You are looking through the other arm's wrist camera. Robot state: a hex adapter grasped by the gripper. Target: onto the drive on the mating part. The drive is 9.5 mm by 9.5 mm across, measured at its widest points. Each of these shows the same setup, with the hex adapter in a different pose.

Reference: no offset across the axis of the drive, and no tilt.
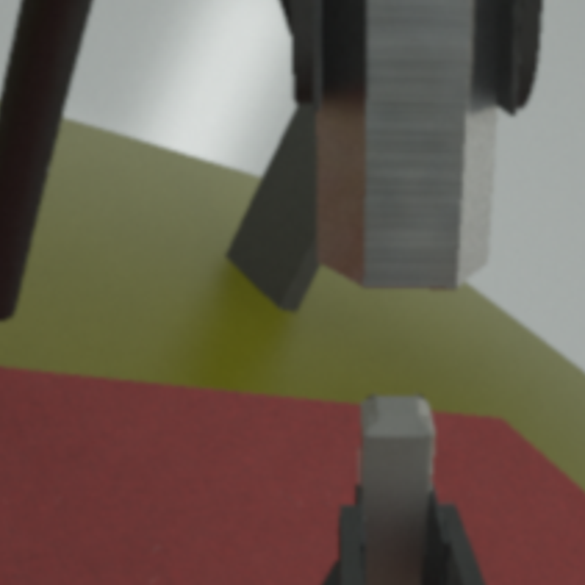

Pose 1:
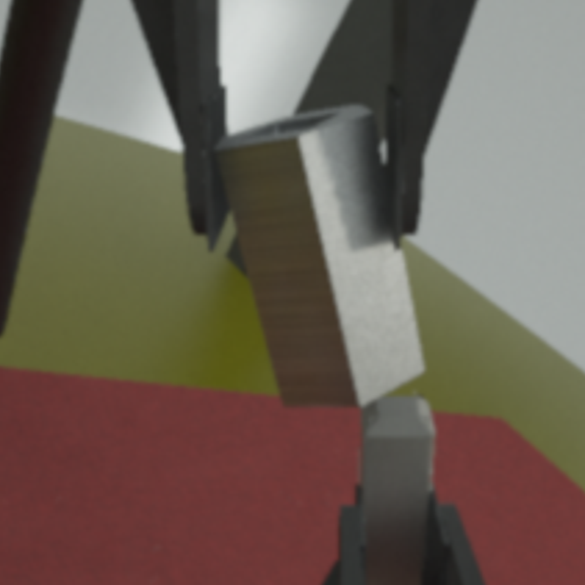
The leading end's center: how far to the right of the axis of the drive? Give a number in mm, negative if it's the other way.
-6.7
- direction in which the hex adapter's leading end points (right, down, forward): [0.21, 0.89, 0.41]
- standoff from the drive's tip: 4.2 mm

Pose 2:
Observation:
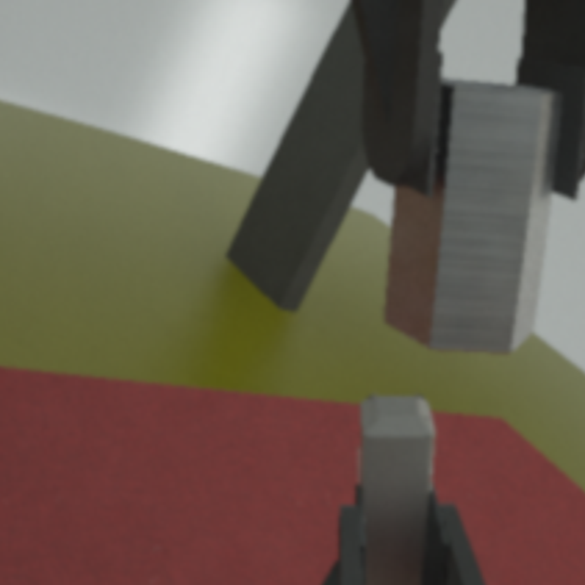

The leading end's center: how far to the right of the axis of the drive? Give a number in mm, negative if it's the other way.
7.9
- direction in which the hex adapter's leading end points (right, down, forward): [-0.05, 0.92, 0.39]
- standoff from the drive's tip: 8.2 mm

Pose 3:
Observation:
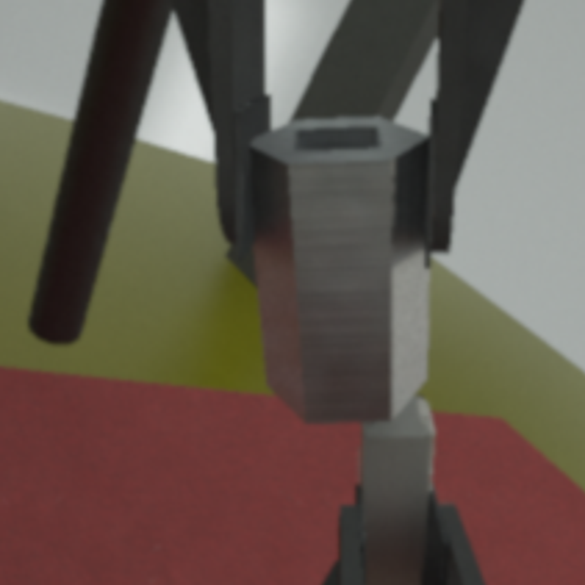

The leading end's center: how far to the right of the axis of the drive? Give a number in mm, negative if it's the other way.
-6.9
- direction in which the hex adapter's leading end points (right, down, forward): [0.04, 0.85, 0.53]
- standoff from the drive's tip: 2.8 mm

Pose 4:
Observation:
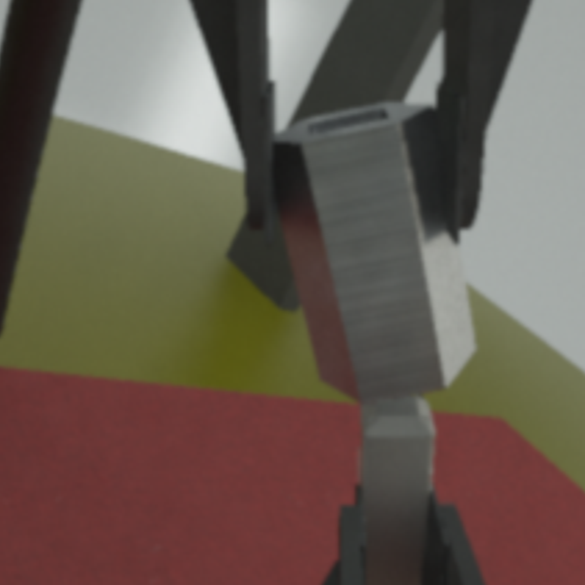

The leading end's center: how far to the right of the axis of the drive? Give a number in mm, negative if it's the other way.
-0.1
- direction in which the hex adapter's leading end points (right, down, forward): [0.21, 0.88, 0.42]
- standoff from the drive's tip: 4.6 mm

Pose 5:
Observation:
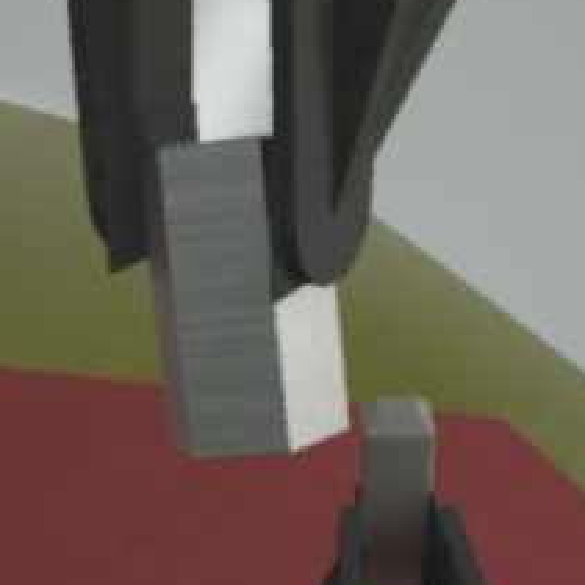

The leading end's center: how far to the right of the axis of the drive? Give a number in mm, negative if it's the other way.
-17.6
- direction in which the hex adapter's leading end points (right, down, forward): [0.10, 0.98, 0.16]
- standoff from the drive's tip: 3.3 mm

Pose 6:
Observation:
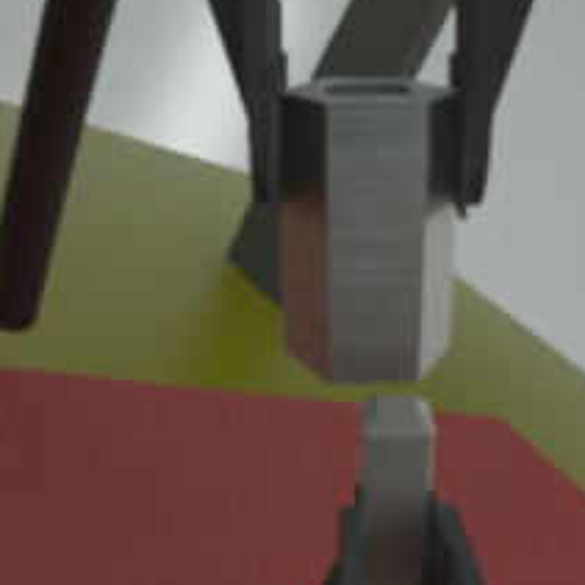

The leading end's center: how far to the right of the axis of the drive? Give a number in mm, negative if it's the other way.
-4.2
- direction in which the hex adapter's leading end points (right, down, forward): [0.01, 0.88, 0.47]
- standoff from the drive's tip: 8.3 mm

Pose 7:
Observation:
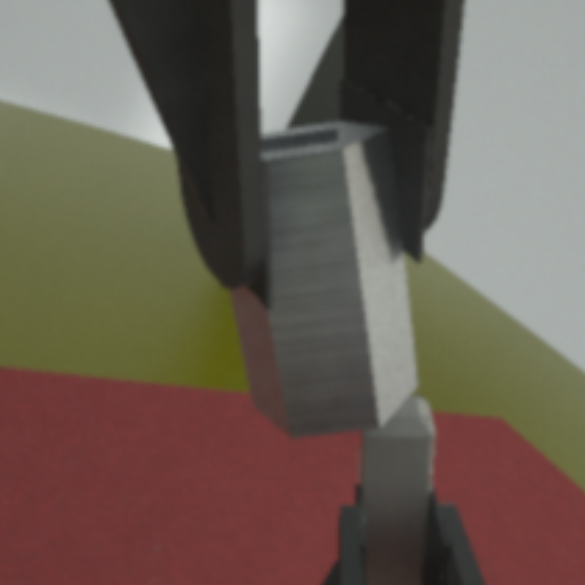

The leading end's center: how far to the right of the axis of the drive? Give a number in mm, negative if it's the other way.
-8.3
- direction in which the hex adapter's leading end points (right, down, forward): [0.14, 0.89, 0.43]
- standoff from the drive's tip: 2.8 mm
